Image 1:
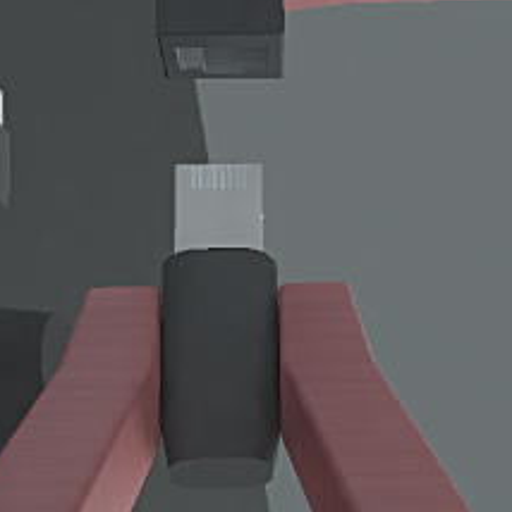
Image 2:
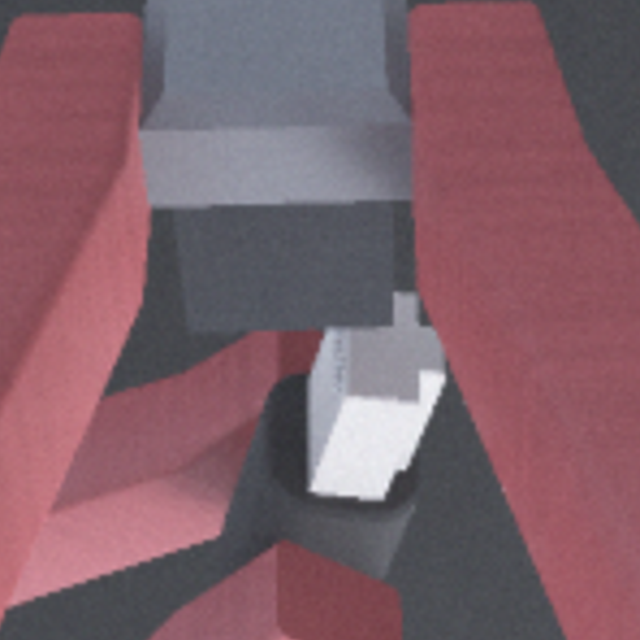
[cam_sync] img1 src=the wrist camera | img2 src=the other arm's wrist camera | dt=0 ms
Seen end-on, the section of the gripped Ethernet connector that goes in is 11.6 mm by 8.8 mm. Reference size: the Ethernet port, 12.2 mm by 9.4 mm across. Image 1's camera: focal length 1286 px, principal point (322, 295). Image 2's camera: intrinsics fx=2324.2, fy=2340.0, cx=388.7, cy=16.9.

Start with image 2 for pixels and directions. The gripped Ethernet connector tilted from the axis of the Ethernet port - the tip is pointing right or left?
right

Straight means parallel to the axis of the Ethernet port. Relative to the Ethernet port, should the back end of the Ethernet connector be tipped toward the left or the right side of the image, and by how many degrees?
Toward the right side, 14 degrees

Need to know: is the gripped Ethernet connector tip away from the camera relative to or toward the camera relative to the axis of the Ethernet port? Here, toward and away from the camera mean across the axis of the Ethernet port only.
away
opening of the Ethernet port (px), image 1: (222, 58)
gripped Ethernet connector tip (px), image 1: (219, 175)
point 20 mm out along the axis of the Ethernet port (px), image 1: (224, 199)
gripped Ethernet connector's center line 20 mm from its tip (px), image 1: (220, 305)
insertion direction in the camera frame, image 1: [-0.02, -0.98, 0.21]
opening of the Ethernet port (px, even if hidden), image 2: (291, 248)
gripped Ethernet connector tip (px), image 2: (382, 343)
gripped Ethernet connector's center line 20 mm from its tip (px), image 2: (332, 471)
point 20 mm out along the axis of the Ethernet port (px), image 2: (300, 391)
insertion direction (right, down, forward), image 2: [-0.01, -0.69, -0.73]
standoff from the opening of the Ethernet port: 14.4 mm
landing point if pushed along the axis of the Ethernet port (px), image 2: (380, 237)
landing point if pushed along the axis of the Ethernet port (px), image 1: (218, 77)

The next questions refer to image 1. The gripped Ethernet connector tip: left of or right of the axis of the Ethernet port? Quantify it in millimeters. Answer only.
0.6 mm left

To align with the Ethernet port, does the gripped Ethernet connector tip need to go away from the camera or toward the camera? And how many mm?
7.2 mm toward

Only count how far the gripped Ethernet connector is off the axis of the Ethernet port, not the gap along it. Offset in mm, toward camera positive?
-7.2 mm
